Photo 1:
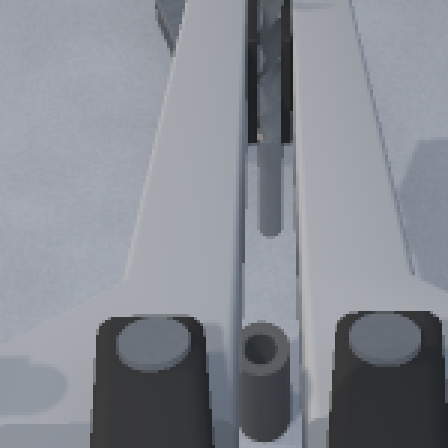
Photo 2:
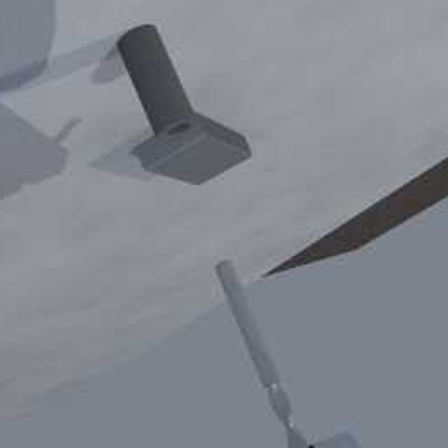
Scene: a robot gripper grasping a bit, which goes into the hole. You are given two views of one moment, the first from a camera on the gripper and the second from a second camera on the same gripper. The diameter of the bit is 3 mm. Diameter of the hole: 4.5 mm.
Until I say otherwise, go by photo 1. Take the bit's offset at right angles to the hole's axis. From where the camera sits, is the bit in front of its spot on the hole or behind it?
behind
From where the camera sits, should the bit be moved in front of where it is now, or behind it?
in front
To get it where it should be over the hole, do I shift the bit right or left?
left
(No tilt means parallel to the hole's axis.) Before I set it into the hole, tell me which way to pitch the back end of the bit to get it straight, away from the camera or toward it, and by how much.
Away from the camera by 4°
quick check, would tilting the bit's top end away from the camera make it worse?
no
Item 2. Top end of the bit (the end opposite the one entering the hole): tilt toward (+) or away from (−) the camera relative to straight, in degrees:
4°
